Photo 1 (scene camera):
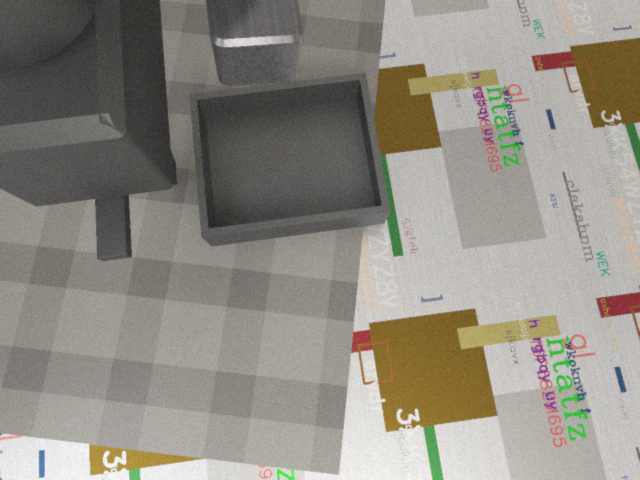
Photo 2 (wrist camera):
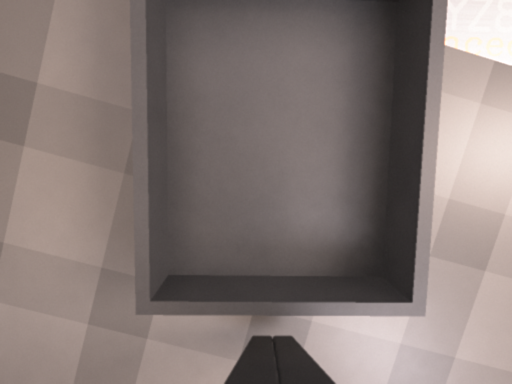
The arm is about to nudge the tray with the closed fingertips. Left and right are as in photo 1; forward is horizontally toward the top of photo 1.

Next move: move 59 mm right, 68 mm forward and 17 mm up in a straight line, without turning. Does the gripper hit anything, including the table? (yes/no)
yes
